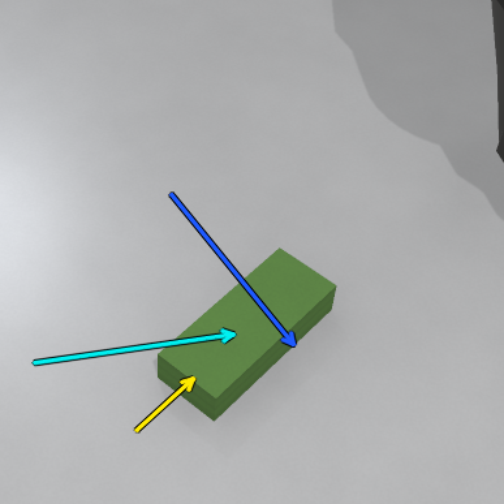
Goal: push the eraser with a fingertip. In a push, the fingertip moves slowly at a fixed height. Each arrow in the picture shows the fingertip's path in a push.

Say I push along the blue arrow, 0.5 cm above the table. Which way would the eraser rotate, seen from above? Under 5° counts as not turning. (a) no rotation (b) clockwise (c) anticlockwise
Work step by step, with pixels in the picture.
The push goes from [171, 194] to [293, 344].
In the picture, it goes mostly down.
The center of mass is at [248, 331].
The push's line passes right of the center of mass.
Pushing down, right of the center of mass, turns it clockwise.
Answer: b
